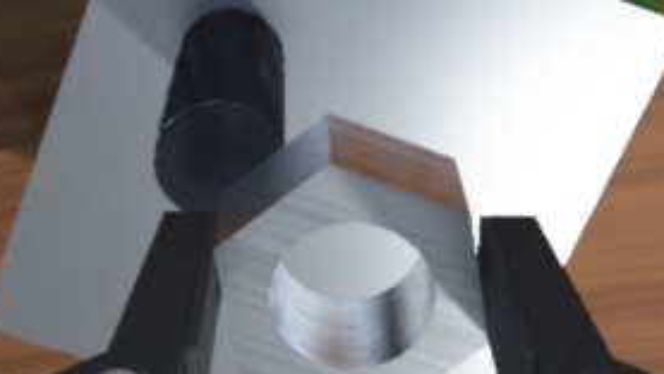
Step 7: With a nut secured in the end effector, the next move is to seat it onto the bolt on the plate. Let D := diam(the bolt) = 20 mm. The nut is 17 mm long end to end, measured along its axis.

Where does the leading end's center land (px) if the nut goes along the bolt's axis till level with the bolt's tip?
(344, 198)

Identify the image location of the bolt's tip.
(218, 165)

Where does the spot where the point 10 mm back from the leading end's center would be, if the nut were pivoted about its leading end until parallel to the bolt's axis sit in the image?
(352, 271)

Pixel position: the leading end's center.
(348, 234)

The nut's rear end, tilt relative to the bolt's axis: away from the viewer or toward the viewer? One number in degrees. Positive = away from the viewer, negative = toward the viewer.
-1.0

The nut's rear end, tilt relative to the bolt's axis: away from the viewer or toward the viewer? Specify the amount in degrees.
1.0° toward

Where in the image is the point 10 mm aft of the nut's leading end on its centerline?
(350, 270)

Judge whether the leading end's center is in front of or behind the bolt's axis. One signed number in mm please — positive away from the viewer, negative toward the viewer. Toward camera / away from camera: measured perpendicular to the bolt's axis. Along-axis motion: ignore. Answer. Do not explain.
6

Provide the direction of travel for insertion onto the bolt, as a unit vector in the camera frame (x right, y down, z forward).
[-0.01, -0.32, 0.95]

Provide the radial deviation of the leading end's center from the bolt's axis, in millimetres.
19
